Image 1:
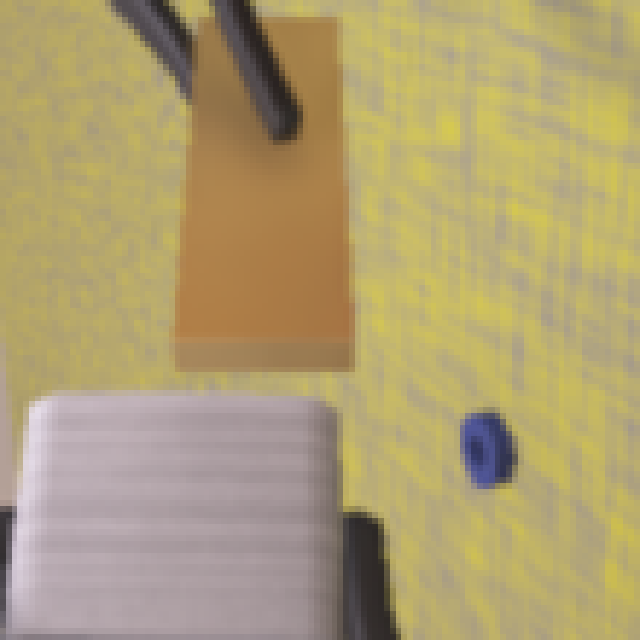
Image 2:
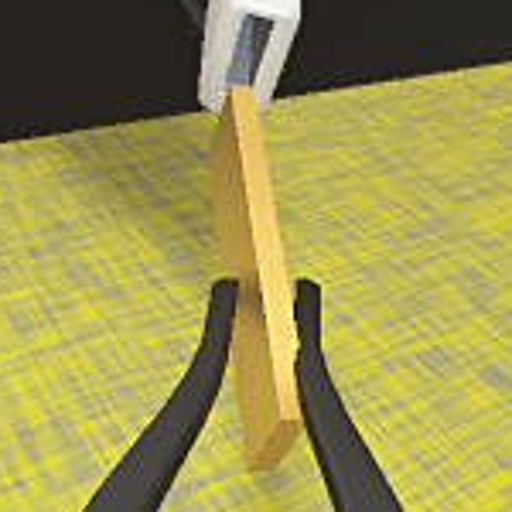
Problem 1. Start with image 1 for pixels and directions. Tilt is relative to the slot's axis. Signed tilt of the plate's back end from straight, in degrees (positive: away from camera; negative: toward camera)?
+9.3°
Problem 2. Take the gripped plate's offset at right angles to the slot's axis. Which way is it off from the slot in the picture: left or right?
Right
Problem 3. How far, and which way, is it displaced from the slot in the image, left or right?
9.7 mm right
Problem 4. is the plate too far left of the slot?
no
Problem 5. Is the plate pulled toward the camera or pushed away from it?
pulled
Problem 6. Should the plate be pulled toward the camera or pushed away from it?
pushed
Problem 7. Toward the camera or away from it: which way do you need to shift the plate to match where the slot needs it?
Away
